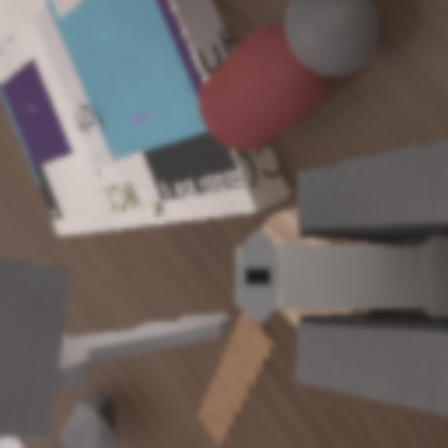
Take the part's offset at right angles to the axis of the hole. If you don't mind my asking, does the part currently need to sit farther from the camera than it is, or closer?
closer

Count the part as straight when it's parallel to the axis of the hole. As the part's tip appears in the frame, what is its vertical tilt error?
Tip tilted up

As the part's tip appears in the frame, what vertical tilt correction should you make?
Tip tilted down

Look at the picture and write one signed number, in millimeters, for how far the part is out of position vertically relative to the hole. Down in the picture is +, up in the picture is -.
+6.6 mm

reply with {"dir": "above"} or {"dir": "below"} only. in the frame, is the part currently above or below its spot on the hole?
{"dir": "below"}

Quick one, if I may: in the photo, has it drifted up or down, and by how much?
Down, 6.6 mm
